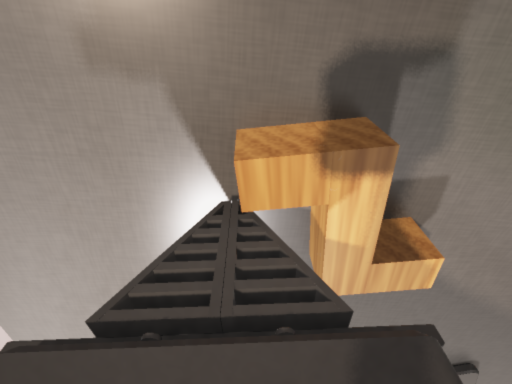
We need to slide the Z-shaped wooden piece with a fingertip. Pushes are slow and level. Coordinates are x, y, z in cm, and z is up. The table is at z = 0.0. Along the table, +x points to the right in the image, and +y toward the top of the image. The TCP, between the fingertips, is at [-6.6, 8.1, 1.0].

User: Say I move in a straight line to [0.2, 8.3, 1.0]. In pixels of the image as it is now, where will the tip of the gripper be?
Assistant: [371, 207]

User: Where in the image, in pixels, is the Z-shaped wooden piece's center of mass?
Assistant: [341, 215]

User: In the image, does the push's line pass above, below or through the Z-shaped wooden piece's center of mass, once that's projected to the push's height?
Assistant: Through it

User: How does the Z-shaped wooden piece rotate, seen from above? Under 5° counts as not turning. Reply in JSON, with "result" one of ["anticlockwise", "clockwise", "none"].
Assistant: {"result": "none"}

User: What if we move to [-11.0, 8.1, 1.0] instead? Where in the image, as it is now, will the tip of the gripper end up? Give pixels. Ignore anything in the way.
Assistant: [142, 215]

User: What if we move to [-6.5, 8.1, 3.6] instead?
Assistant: [233, 255]
